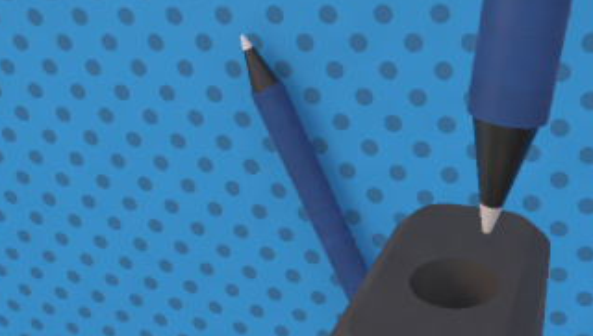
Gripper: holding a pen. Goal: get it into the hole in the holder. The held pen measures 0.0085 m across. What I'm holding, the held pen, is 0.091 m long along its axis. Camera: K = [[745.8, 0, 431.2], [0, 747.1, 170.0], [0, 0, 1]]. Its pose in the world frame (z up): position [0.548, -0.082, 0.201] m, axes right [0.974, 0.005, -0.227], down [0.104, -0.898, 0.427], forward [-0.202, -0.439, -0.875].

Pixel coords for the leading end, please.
(486,231)
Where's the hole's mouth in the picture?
(454,282)
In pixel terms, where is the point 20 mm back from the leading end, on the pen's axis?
(518,51)
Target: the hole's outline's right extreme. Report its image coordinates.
(499,284)
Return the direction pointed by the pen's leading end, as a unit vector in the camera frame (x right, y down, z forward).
[-0.13, 0.92, 0.37]
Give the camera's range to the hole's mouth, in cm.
8.5 cm
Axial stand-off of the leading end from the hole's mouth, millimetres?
7 mm
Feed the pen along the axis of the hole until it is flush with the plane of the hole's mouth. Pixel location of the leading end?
(484,281)
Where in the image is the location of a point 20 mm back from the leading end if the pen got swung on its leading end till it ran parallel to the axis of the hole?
(495,53)
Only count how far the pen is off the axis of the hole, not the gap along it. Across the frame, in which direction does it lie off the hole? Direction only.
right
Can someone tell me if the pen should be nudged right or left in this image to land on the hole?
It should be nudged left.
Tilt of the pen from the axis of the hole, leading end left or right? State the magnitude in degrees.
left, 6°
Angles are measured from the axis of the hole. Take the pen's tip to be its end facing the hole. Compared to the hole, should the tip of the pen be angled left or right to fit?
Right.
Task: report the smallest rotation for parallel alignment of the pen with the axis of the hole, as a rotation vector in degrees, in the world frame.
[5, 0, 6]
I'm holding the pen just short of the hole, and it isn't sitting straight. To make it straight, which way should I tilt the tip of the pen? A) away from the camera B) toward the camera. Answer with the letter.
A
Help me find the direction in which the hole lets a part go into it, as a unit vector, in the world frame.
[0.00, -1.00, 0.02]
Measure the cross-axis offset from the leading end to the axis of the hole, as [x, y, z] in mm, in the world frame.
[-3.3, 0.0, 0.9]
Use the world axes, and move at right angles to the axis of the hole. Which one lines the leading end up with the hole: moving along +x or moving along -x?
-x
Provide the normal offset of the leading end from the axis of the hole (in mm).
3 mm
